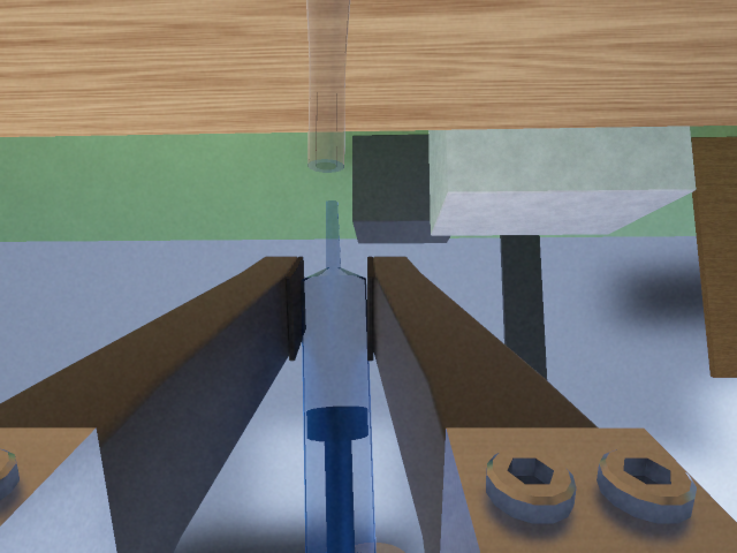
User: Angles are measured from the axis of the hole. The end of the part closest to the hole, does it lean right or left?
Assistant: It leans left.

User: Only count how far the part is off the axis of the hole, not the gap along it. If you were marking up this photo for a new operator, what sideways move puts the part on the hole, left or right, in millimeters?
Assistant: Left, 1.4 mm

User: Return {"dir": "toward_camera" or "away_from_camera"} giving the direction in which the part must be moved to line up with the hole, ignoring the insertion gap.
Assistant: {"dir": "toward_camera"}

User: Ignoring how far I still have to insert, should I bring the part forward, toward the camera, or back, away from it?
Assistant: I should bring it forward.
